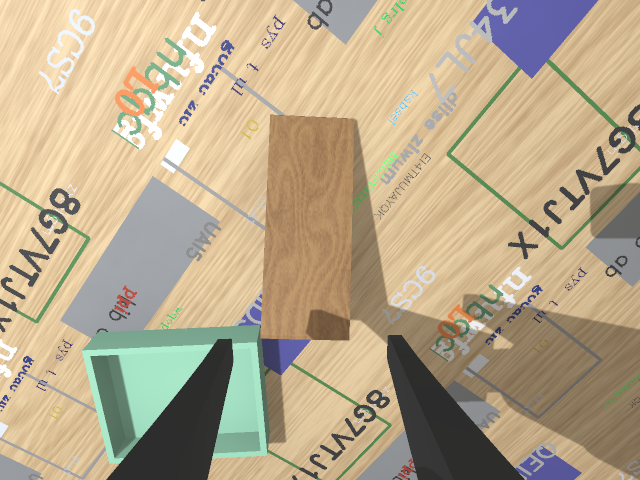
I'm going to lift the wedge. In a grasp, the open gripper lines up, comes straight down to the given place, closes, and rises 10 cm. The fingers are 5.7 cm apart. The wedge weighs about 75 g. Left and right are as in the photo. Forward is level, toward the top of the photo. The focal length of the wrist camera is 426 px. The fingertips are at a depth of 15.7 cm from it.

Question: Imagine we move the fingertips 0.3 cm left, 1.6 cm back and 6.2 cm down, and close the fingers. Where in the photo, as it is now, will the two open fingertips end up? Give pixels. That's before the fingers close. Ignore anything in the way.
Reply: (249, 309) and (359, 306)

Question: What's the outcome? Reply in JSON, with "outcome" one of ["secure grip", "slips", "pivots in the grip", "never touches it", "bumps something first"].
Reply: {"outcome": "secure grip"}
